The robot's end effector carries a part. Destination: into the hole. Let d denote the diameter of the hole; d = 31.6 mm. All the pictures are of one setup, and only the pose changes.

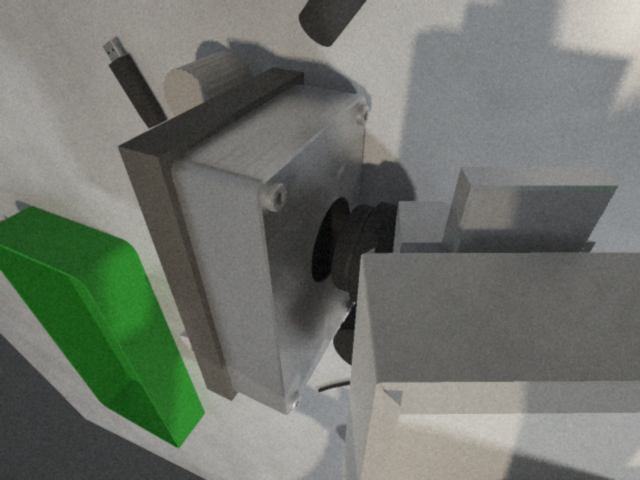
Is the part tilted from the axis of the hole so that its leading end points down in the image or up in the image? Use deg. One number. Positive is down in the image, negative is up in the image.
0.0

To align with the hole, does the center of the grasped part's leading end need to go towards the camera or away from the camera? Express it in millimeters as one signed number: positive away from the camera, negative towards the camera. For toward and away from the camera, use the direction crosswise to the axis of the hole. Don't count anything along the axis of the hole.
0.0

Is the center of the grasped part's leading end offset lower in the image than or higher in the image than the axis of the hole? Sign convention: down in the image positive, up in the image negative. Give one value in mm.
0.0

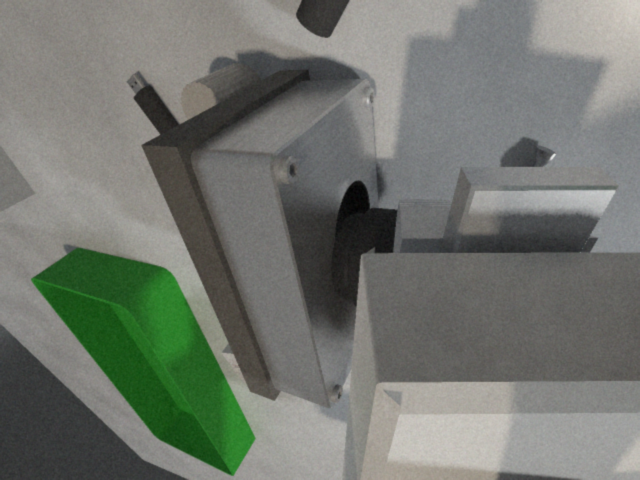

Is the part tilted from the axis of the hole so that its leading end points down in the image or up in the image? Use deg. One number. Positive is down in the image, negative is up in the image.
1.9

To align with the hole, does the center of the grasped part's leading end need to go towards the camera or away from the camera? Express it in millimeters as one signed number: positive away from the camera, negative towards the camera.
1.7

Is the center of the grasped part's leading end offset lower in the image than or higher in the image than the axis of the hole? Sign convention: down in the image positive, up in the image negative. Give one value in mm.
11.4

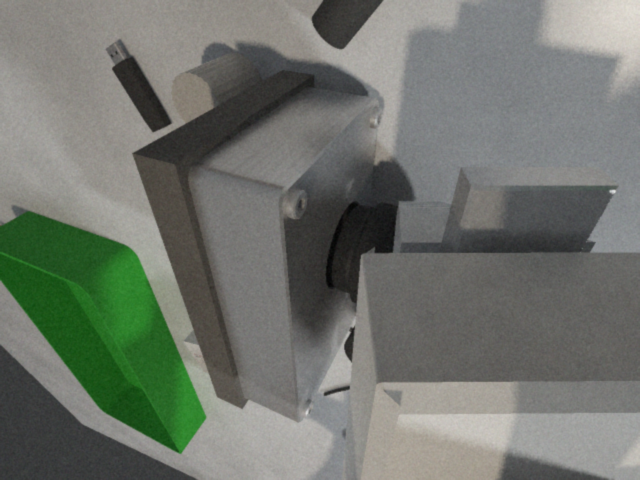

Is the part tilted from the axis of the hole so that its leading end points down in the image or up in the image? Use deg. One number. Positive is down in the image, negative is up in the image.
0.1

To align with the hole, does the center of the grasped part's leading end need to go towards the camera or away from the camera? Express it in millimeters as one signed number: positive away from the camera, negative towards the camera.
0.0

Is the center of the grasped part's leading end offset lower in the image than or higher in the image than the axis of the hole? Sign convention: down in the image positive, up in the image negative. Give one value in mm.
0.0

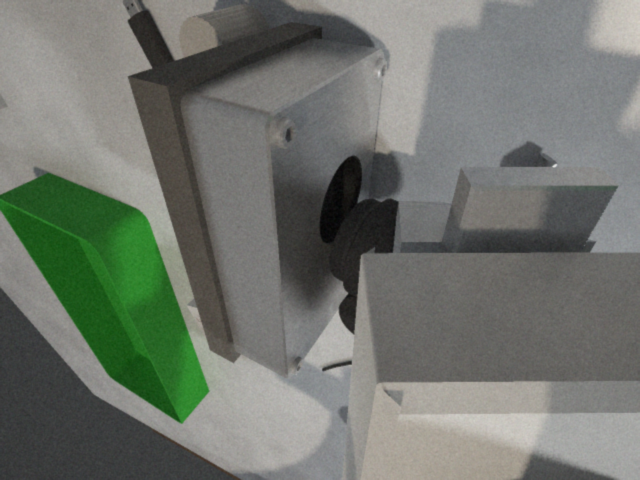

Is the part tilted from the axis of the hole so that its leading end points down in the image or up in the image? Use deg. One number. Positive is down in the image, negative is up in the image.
-5.4

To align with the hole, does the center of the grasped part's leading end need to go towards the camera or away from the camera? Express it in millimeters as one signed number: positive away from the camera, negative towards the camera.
-4.0

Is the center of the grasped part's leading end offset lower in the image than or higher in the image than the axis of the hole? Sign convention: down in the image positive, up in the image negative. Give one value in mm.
11.0

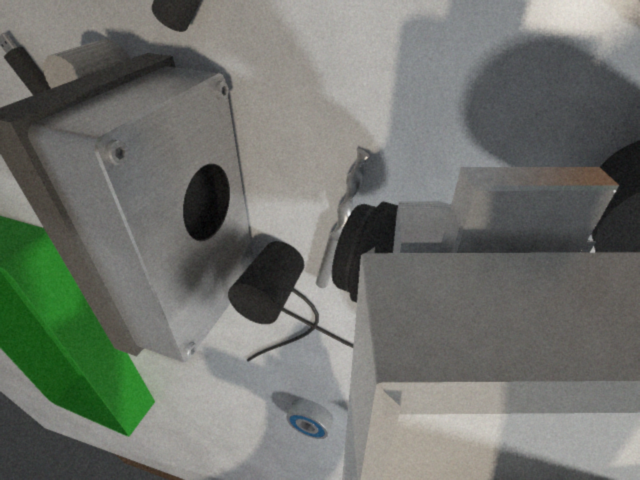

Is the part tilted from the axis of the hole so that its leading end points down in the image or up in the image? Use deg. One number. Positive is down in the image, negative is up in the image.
-3.8

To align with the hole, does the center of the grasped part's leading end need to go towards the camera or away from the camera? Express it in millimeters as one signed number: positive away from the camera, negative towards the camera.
6.8

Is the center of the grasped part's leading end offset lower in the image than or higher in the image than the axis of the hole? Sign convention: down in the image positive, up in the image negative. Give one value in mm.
3.3

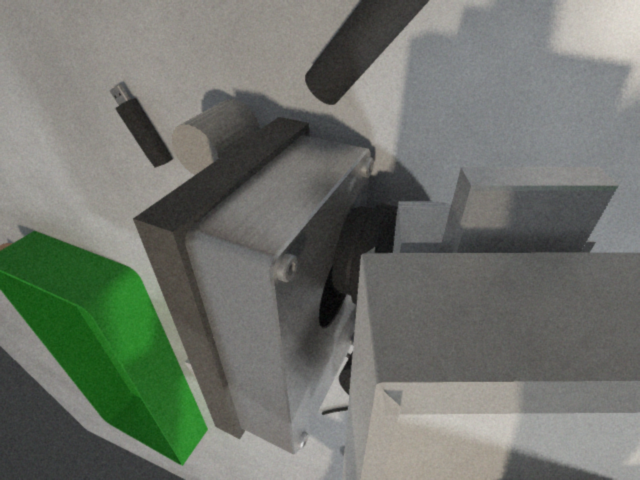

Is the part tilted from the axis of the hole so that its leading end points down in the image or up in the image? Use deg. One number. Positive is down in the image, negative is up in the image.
2.1

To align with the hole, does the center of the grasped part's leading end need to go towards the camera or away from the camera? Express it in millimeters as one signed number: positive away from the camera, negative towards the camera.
5.9

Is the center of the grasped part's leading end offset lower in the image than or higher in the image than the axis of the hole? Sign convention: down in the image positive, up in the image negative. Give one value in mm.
-14.2

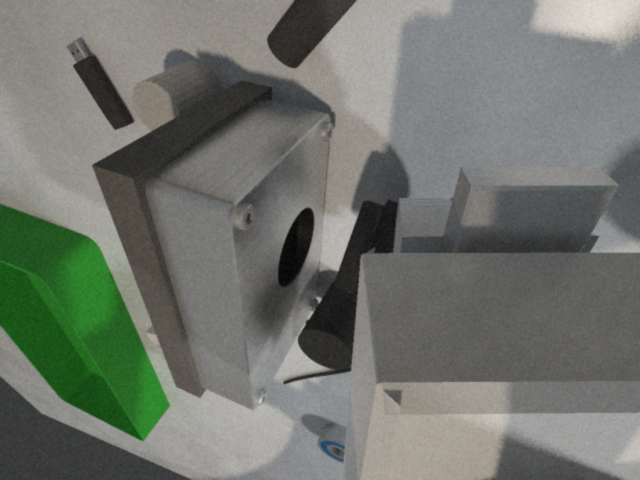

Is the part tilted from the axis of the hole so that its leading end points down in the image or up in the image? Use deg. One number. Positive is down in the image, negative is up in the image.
-1.3

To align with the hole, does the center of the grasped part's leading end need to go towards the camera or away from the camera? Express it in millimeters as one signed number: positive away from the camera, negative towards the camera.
13.1

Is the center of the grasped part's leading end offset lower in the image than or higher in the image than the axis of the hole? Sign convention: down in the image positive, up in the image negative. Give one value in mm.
-7.6

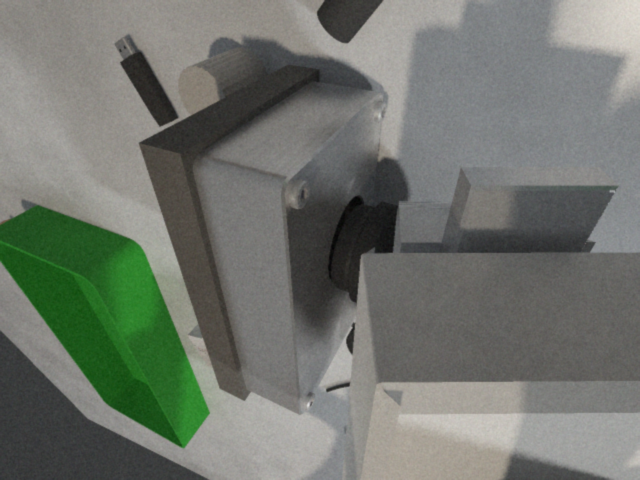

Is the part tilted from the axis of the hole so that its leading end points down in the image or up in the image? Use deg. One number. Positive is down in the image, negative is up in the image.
-0.1

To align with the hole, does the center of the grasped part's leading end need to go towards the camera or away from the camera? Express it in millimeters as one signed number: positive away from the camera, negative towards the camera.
0.7

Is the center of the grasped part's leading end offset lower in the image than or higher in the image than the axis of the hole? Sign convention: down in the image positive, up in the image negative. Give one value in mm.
2.1
